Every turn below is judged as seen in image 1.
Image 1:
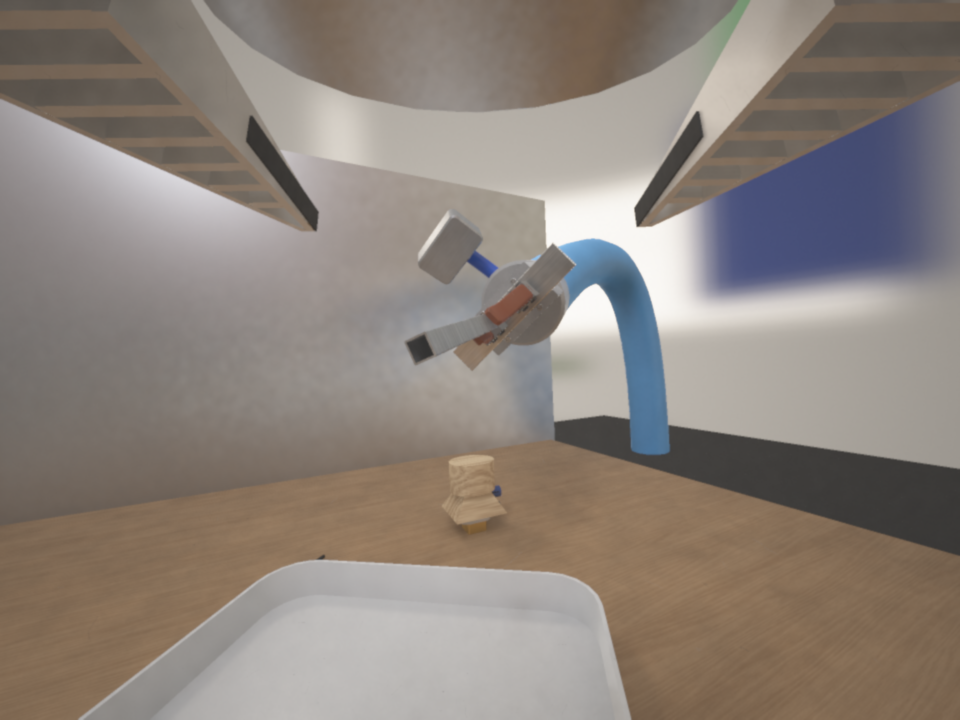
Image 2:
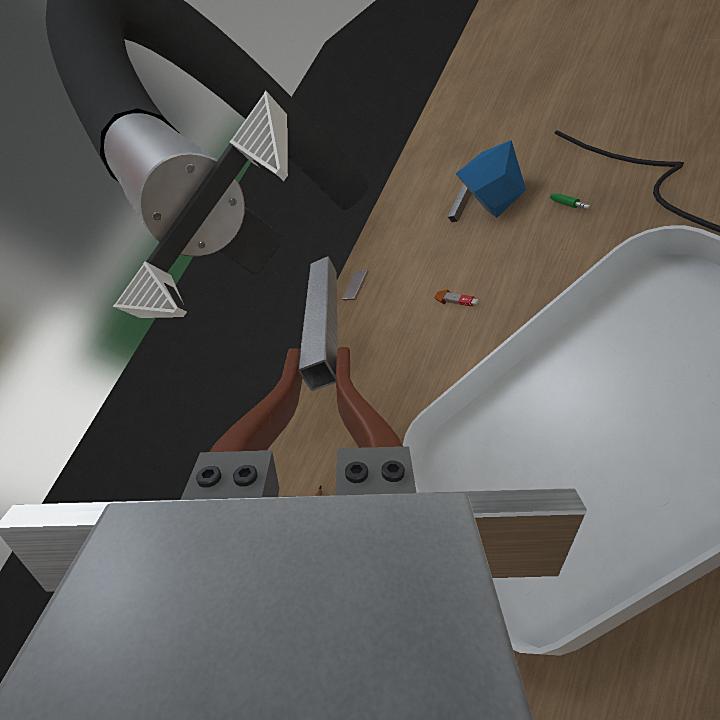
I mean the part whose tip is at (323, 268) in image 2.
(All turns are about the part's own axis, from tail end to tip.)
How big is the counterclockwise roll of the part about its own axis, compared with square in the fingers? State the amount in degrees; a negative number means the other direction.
-21.4
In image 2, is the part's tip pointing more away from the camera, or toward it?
away
